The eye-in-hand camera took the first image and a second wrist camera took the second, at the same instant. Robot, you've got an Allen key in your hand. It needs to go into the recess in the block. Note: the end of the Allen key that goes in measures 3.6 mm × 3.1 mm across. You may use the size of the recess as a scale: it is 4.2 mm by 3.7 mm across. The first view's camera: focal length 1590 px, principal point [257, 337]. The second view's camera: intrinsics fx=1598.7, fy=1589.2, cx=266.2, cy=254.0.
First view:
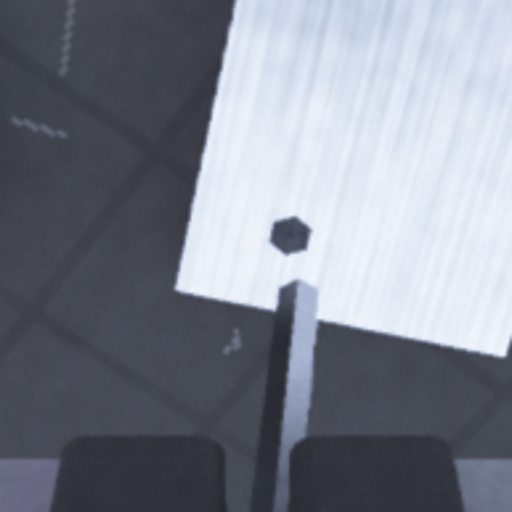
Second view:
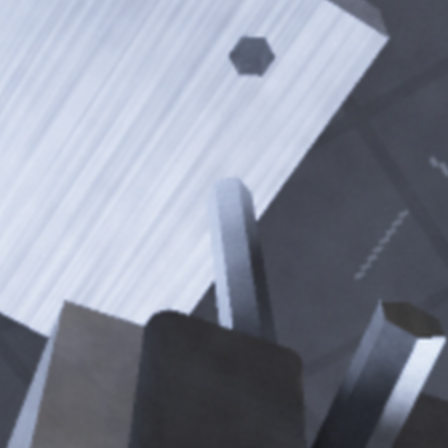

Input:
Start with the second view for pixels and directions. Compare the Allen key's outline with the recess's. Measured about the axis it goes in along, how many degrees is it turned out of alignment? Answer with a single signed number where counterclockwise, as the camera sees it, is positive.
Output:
+12 degrees
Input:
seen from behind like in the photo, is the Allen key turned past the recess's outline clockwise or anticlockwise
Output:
anticlockwise
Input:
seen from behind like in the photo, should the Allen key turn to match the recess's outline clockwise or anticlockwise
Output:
clockwise
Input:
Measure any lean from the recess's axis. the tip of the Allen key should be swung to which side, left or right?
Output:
right
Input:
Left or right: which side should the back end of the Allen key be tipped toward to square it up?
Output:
Left
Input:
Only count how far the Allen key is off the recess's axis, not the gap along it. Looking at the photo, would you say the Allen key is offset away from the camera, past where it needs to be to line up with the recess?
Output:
Yes
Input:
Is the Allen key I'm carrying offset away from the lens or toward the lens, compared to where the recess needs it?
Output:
It's offset away from the lens.
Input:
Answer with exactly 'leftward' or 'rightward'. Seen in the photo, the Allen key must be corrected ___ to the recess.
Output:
rightward
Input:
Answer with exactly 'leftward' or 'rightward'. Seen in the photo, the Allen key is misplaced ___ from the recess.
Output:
leftward
